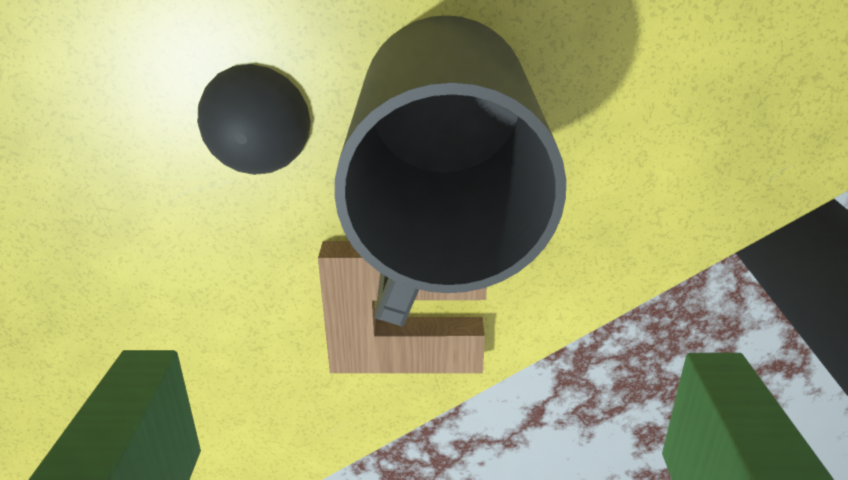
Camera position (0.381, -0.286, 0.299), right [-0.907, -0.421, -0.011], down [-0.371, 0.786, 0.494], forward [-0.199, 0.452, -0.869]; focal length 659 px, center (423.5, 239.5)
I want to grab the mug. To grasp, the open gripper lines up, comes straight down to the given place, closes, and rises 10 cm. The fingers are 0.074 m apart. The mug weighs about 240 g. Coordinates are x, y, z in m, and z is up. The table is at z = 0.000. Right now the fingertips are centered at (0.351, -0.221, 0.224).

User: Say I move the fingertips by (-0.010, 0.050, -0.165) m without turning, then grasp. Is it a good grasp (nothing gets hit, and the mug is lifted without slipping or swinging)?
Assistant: No

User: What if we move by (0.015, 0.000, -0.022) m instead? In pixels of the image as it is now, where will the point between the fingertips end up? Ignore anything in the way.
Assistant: (357, 289)

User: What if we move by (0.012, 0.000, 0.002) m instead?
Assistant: (357, 388)

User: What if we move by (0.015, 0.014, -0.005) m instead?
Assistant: (315, 410)

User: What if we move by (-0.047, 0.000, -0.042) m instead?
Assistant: (619, 337)

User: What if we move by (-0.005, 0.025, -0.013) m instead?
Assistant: (396, 452)
